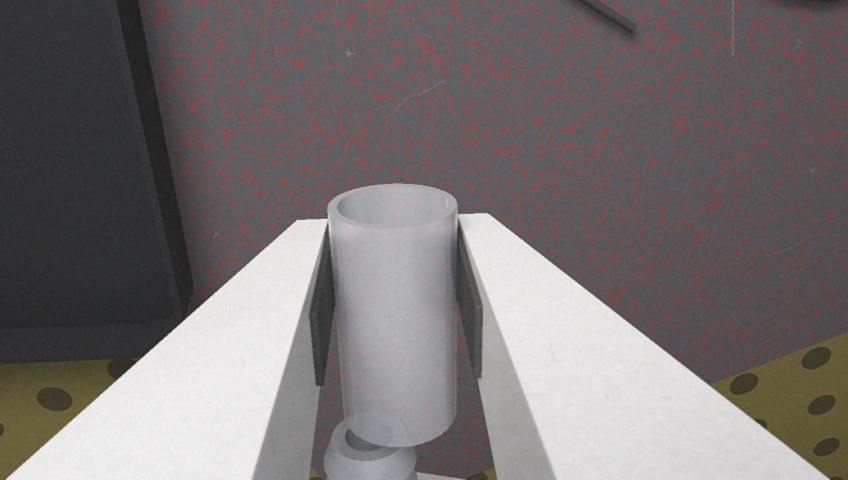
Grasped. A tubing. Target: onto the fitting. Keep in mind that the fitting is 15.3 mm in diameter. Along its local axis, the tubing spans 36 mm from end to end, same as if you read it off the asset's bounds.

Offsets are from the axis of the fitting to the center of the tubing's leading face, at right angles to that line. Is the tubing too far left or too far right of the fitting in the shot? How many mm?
Right, 5.3 mm
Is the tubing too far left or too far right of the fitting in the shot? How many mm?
Right, 5.3 mm
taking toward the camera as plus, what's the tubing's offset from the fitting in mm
-2.1 mm
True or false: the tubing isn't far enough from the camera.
False
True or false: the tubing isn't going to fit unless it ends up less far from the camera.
True
